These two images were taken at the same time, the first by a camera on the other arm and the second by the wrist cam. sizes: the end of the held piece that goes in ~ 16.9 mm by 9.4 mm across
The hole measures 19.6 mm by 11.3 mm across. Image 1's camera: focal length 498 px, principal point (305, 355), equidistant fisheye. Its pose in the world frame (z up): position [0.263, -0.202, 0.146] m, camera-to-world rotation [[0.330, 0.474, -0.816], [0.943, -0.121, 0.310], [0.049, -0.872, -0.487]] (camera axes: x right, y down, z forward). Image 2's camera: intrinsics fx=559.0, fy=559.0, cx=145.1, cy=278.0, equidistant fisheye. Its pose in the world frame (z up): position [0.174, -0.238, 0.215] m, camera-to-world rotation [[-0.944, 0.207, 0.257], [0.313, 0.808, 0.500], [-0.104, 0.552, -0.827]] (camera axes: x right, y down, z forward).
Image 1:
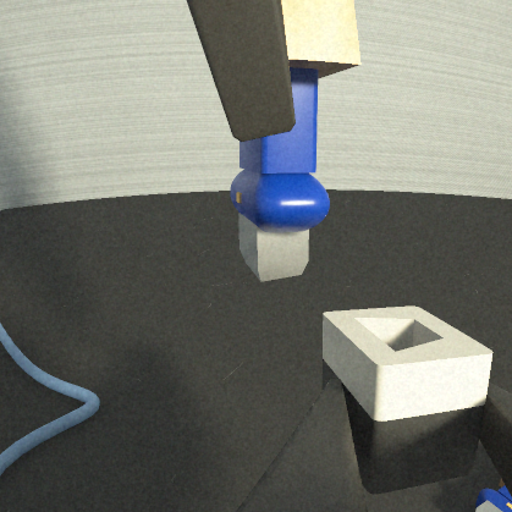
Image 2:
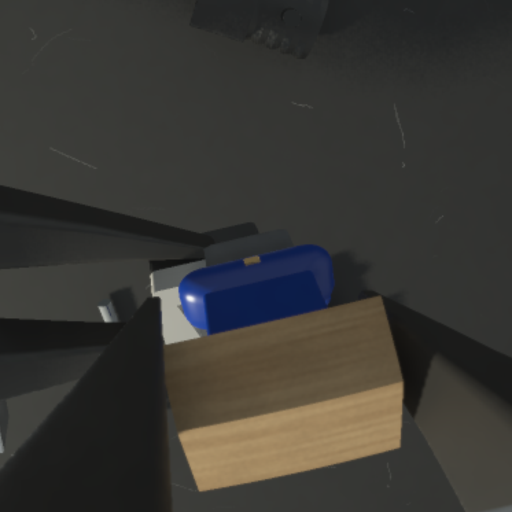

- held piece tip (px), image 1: (274, 270)
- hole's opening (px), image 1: (401, 330)
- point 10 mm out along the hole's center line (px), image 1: (404, 276)
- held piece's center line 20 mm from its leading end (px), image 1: (274, 156)
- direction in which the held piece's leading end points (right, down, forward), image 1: [-0.02, 0.91, 0.41]
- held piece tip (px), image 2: (247, 252)
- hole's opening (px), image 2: (221, 315)
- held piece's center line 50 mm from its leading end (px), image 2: (295, 438)
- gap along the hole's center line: 11 mm
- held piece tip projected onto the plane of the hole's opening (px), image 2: (238, 230)
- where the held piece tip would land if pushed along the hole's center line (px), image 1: (275, 327)

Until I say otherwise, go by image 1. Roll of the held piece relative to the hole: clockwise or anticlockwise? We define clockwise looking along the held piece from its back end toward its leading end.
anticlockwise

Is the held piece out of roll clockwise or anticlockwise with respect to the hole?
anticlockwise

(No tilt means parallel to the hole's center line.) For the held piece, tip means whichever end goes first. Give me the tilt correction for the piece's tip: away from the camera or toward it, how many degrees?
Toward the camera, 3°

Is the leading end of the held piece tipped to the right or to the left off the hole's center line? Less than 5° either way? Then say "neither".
neither

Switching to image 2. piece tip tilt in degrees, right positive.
3
